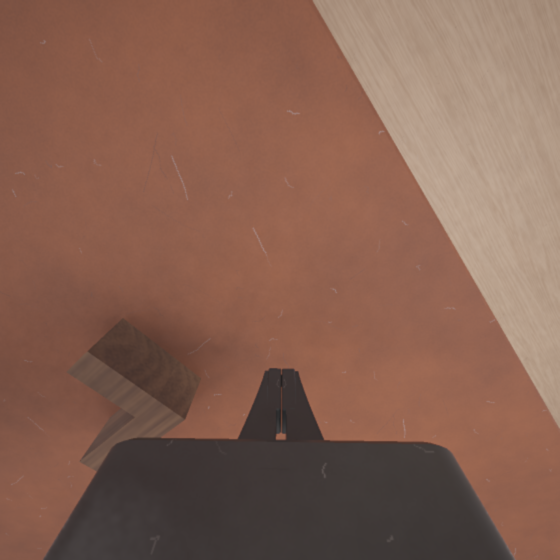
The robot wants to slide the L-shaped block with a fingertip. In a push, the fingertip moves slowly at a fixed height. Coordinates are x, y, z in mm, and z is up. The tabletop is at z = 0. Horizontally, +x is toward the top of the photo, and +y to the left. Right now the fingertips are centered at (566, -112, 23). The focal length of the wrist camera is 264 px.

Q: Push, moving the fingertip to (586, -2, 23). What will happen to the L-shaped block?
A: It slides, and turns counterclockwise by about 25° (seen from above).

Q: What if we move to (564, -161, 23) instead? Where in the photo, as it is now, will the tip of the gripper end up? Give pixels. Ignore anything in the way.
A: (376, 382)

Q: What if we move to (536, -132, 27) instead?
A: (318, 428)

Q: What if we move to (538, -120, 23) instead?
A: (296, 417)
